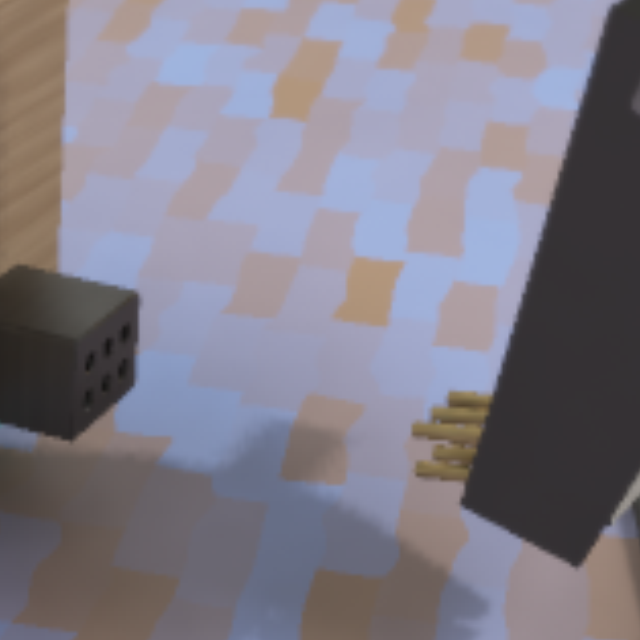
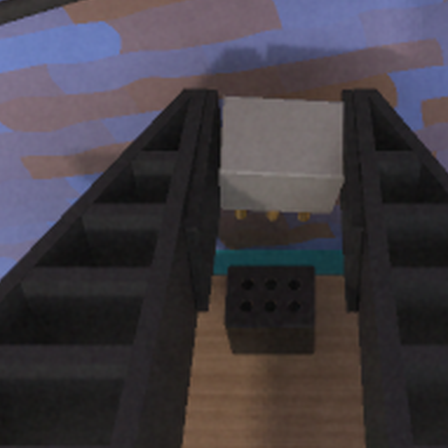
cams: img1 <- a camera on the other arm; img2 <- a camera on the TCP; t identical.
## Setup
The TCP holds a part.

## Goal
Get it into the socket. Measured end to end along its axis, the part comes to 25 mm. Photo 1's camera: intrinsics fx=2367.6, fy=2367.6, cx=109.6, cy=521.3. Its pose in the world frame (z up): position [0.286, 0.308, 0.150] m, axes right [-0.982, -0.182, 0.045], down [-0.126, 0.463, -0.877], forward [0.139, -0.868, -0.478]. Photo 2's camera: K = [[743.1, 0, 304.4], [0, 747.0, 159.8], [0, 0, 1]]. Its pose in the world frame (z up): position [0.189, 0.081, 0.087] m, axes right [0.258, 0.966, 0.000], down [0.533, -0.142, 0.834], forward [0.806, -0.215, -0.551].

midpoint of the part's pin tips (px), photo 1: x=434, y=433
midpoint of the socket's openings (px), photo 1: x=107, y=366
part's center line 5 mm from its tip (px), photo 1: x=473, y=437
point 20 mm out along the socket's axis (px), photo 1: x=252, y=400
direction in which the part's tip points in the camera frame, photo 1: [-0.85, -0.11, 0.52]
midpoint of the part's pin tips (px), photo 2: x=272, y=199
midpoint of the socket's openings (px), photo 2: x=270, y=294
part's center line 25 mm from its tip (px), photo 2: x=283, y=136
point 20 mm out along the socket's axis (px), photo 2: x=266, y=252
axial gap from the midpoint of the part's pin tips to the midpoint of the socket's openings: 44 mm
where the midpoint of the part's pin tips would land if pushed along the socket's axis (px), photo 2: x=280, y=305
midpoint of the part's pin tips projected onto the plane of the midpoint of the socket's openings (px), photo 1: x=101, y=353
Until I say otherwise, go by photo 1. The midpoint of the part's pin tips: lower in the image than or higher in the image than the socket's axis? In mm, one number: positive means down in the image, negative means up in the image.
-1
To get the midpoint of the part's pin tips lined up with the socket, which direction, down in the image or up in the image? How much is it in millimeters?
down, 1 mm
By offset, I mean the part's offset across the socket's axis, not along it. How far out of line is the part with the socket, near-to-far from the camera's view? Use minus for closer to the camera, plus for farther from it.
-3 mm
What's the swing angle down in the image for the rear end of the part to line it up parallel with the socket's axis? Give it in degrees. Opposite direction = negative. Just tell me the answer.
7
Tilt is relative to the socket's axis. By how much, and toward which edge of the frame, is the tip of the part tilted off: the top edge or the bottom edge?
7° toward the bottom edge
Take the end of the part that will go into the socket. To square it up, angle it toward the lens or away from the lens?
Toward the lens
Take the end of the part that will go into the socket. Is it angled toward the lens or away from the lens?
Away from the lens
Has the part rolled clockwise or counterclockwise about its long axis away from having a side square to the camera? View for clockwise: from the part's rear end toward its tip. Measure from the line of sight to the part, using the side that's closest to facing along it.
counterclockwise
